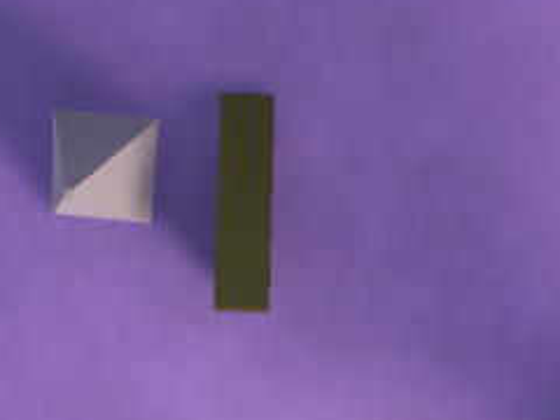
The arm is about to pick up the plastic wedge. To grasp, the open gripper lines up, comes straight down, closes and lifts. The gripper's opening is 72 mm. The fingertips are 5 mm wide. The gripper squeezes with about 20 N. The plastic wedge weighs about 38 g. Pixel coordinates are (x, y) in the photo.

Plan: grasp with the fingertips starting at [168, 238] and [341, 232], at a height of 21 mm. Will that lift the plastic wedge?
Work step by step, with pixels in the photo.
Way in: clear.
The fingers overlap it by 12 mm from their tips.
Width at the pads: 22 mm
Once gripped, the pads press on it head-on.
Weight: about 38 g
Center of mass: [242, 225], 3 mm horizontally from the middle of where it's gripped
The pads can hold that.
Answer: Yes.
